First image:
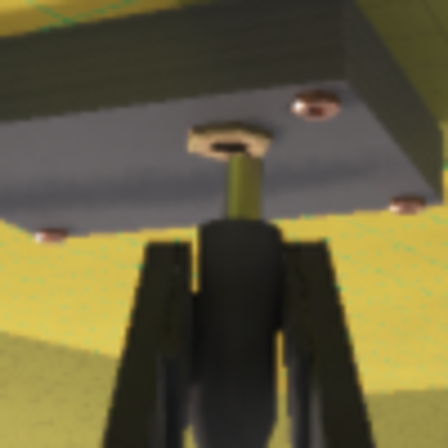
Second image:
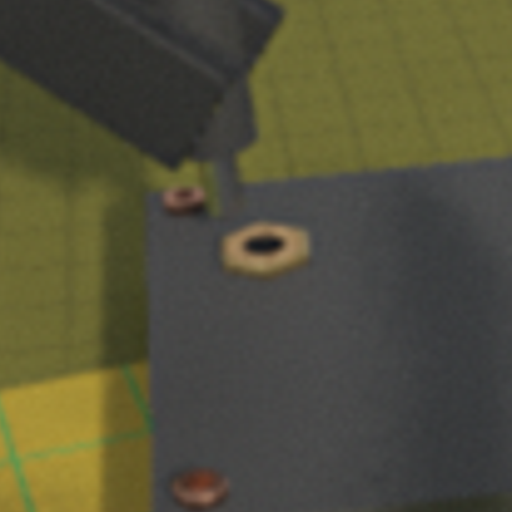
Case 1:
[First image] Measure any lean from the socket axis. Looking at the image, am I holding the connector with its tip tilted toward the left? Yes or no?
No
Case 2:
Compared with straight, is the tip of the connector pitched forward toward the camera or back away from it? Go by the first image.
The tip is pitched back away from the camera.
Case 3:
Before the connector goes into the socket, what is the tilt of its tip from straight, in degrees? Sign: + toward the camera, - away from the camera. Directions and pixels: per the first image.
-3.6°
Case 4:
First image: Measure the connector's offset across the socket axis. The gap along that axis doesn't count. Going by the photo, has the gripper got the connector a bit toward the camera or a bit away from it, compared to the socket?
A bit toward the camera, 5.7 mm.
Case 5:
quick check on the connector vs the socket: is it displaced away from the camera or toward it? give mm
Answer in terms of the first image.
toward the camera, 5.7 mm
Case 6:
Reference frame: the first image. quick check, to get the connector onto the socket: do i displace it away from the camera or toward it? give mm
away from the camera, 5.7 mm
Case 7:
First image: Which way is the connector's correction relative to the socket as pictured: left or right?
Left
